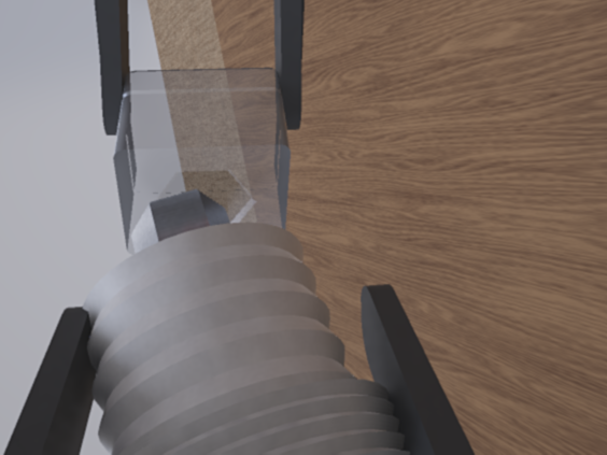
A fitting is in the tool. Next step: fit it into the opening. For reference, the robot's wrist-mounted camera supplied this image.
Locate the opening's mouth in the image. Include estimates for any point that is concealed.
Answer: (204, 203)

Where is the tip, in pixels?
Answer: (178, 218)

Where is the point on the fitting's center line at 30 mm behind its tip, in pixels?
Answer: (224, 385)

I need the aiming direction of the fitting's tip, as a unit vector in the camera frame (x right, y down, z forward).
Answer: [-0.32, -0.66, 0.68]

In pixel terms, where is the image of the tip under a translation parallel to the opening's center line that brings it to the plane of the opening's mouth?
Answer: (178, 198)

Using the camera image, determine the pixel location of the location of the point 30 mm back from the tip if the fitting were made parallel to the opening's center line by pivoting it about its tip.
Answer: (171, 383)

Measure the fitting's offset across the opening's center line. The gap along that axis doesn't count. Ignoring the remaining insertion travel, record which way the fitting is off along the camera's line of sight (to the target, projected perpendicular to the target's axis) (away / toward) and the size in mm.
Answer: Toward, 1.3 mm

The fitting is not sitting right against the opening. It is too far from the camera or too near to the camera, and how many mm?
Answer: Too near to the camera, by 1.3 mm.

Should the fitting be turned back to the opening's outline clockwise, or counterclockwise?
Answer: clockwise

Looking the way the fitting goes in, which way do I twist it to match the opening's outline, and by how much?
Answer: Clockwise, 4.2°

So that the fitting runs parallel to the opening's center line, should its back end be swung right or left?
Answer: left

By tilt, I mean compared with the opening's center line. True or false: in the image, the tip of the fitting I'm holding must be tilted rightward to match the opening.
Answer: True

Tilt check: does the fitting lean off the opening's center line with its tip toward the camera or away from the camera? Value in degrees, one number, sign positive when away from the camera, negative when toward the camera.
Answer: -6.3

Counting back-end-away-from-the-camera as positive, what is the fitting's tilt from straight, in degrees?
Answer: 6.3 degrees

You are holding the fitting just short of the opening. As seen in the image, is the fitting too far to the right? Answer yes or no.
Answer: No

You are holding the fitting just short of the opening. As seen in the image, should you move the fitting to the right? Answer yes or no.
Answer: Yes
